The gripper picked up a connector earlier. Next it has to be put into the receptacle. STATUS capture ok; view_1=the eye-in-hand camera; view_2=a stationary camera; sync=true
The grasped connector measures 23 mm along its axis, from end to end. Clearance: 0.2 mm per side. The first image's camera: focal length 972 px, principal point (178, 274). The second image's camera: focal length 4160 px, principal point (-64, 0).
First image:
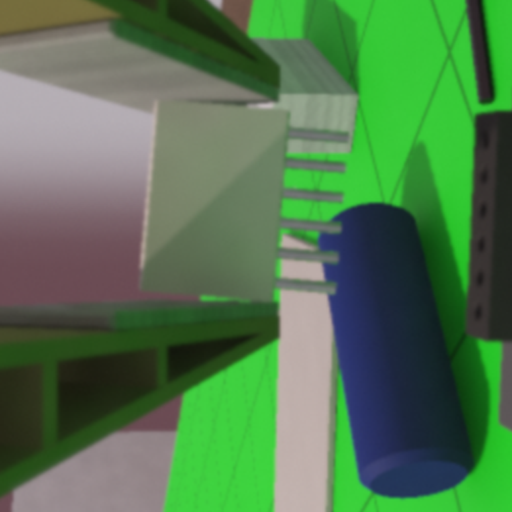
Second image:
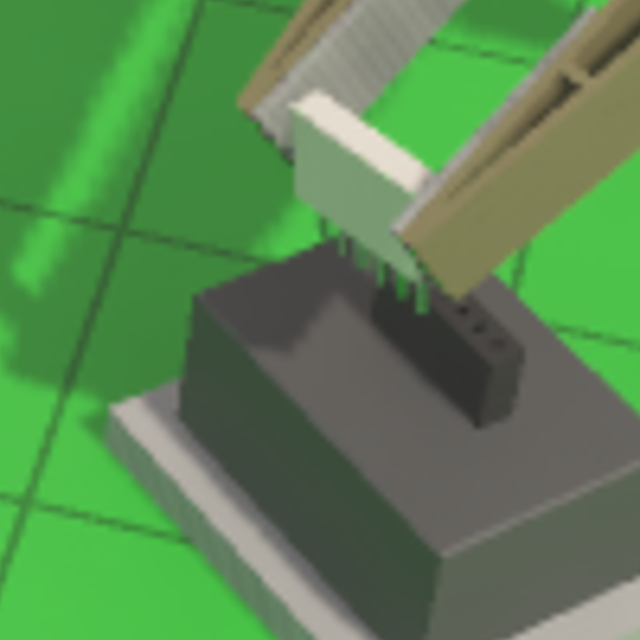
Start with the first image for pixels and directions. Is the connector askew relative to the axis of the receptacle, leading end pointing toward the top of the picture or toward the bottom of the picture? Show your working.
Leading end at (341, 212)
20 mm back along its center line: (169, 198)
If it were straight, that would be at (169, 211)
The difference has a component of 13.7 px toward the top of the picture
At about 8.72 px/mm, that's 13.7 / 8.72 = 1.6 mm
Its rear end leans asin(1.6 / 20) = 5° that way, so its leading end points toward the bottom of the picture
=> down
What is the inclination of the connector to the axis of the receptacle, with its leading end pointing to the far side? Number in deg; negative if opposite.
-8
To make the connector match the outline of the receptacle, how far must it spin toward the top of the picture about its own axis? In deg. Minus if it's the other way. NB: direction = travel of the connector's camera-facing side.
-6
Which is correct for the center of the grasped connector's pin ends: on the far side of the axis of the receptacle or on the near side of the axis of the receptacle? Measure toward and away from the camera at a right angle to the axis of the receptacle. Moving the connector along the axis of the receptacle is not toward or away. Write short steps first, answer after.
The first image: leading end at (341, 212), receptacle at (481, 226)
The second image: leading end at (372, 273), receptacle at (453, 301)
Let g be the gap along the axis, d the offset away from the first image's camera, and s the offset downward in the first image
s ≈ -1.4 mm
In the first image it looks 15.4 mm out along the axis: 0.92 g + 0.39 d = 15.4
In the second image it looks 1.4 mm out along the axis: 0.73 g - 0.5 d - 0.46 s = 1.4
Solving: g = 10.7 mm, d = 14.2 mm
=> far side
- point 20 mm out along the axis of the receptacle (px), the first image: (289, 225)
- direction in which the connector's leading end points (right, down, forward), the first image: [1.00, 0.09, -0.04]
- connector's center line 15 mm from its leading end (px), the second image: (367, 185)
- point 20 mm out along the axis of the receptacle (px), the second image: (475, 184)
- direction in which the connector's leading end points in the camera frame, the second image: [0.10, 0.75, 0.65]
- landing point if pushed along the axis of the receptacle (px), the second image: (361, 335)
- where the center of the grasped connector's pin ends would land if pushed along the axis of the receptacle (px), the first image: (431, 213)
